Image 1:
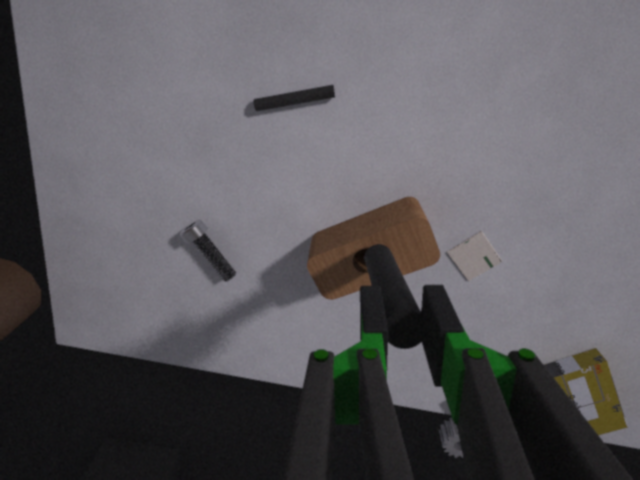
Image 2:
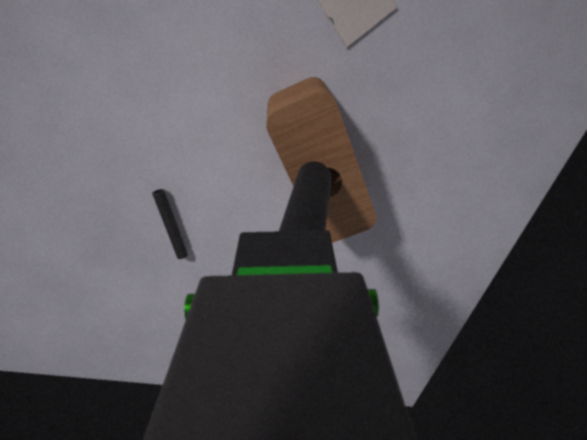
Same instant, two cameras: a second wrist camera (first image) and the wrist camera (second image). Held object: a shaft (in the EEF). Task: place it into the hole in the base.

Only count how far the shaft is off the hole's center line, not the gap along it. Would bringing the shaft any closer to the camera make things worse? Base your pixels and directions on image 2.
Yes
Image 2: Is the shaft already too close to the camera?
Yes
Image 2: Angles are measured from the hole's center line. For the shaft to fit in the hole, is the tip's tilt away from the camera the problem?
Yes
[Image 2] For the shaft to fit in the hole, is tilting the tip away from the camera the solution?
No
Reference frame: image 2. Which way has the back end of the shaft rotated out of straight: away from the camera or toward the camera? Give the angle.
Toward the camera, 4°
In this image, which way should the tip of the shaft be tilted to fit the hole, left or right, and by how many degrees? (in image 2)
Left, 9 degrees
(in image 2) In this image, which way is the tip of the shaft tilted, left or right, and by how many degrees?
Right, 9 degrees
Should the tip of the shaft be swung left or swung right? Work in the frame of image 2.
It should be swung left.
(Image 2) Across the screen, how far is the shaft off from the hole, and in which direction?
4.7 mm to the left
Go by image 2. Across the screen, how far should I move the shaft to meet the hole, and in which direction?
4.7 mm to the right
